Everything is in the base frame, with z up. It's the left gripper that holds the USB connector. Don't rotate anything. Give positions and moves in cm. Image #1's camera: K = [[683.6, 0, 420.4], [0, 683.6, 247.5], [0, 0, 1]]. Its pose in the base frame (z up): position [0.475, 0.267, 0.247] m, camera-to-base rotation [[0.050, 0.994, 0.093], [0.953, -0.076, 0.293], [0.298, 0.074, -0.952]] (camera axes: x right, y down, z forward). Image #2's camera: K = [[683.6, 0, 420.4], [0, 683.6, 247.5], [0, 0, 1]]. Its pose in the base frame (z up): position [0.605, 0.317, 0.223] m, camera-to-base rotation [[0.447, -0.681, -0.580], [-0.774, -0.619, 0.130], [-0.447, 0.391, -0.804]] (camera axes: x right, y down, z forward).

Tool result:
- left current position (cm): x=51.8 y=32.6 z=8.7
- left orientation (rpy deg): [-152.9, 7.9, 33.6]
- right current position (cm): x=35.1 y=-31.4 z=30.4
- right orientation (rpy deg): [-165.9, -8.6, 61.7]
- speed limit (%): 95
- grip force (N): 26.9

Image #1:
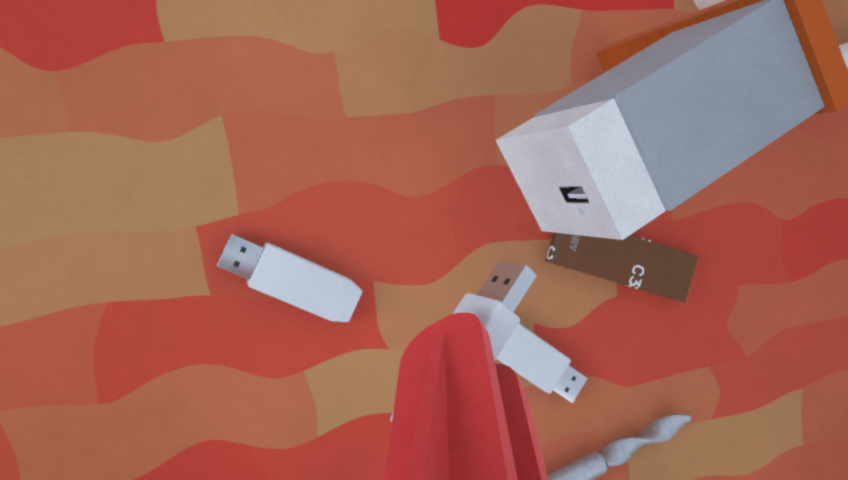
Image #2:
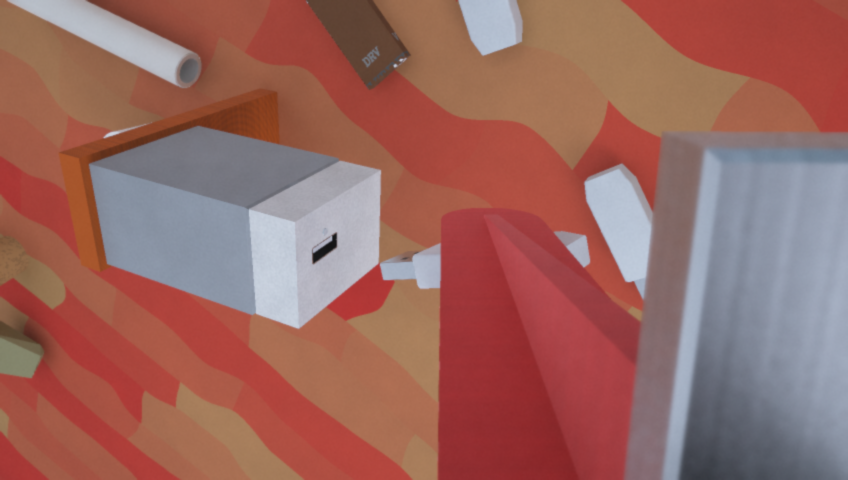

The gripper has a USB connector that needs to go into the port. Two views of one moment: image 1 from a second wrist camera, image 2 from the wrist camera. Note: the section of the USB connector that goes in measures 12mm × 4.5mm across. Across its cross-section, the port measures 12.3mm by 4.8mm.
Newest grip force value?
26.9 N
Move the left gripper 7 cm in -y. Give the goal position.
x=51.8 y=25.6 z=8.7
